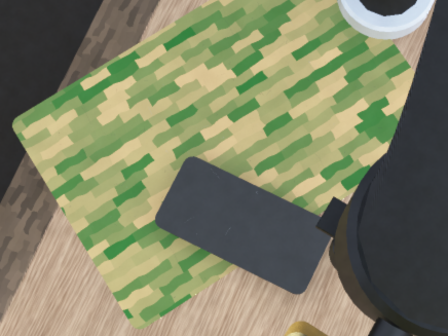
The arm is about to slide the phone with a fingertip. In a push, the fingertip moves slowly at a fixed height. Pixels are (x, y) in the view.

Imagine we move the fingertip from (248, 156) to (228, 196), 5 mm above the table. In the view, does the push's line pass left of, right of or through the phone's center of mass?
Left of it

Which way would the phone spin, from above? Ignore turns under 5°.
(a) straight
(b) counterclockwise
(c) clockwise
b
